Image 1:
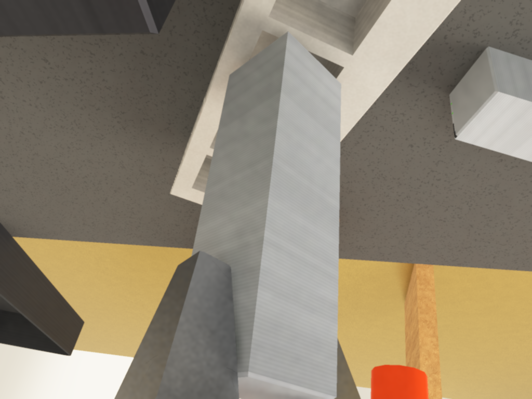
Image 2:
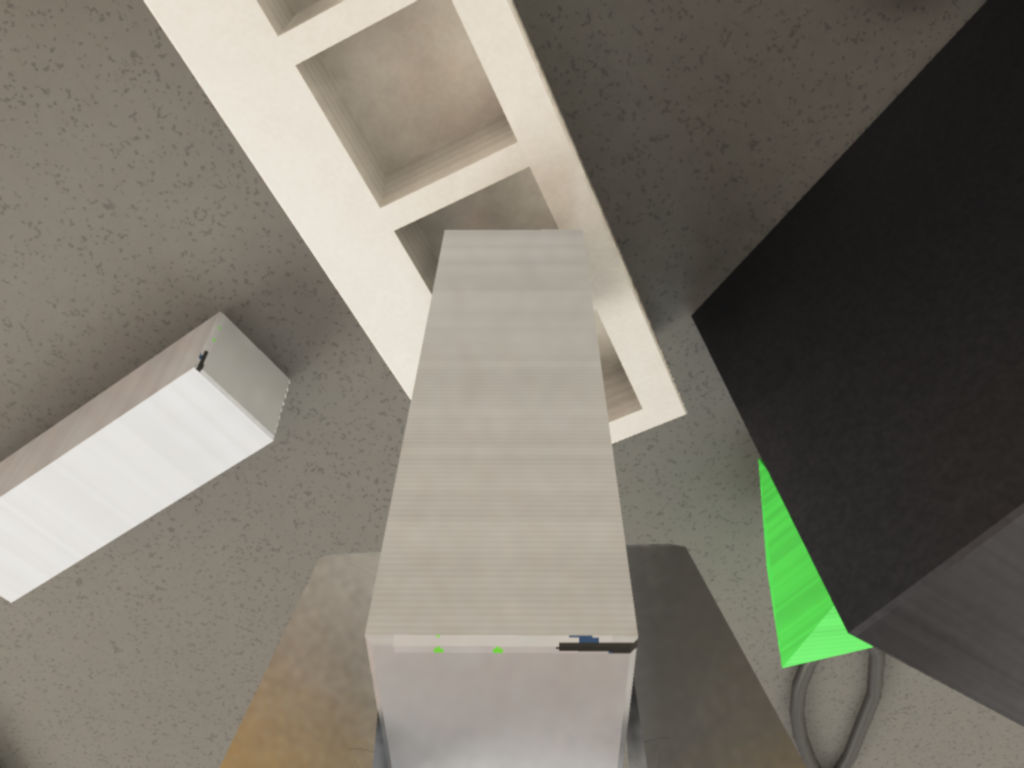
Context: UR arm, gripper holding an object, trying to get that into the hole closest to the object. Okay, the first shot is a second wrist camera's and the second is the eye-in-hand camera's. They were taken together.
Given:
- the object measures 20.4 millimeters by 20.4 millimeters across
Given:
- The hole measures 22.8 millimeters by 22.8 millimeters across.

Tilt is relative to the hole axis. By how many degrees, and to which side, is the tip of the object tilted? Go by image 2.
4° to the right

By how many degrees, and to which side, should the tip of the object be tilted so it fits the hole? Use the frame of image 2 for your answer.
4° to the left

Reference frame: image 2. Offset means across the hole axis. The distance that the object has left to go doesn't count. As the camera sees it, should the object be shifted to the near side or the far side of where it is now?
the near side

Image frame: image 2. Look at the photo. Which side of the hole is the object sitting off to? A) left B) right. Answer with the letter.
B

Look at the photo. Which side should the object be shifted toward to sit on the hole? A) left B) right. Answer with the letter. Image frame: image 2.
A

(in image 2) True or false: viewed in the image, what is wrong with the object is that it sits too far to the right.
True

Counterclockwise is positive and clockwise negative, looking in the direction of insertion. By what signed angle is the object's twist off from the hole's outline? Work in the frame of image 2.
-24°

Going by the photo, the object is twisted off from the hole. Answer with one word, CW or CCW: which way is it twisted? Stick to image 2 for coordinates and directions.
CW
